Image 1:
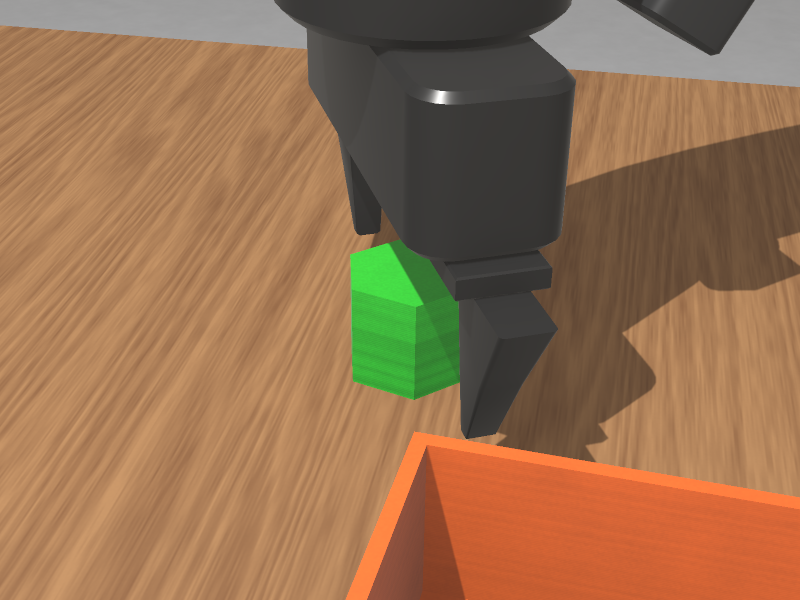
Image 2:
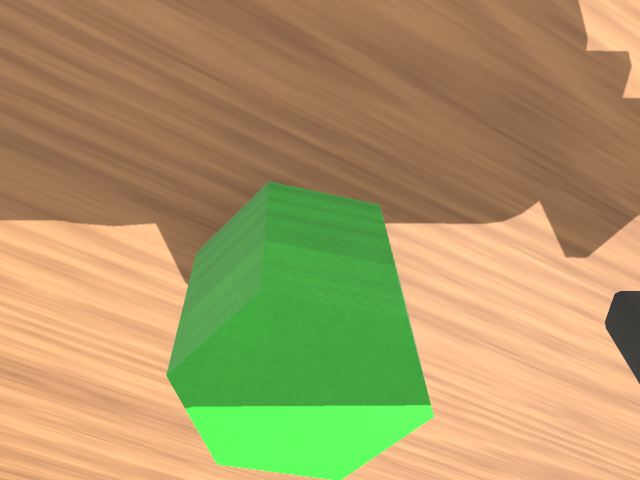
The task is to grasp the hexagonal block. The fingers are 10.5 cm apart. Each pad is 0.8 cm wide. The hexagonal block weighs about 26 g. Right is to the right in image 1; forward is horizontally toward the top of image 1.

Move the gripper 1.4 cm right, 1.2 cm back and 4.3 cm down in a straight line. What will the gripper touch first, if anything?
The table
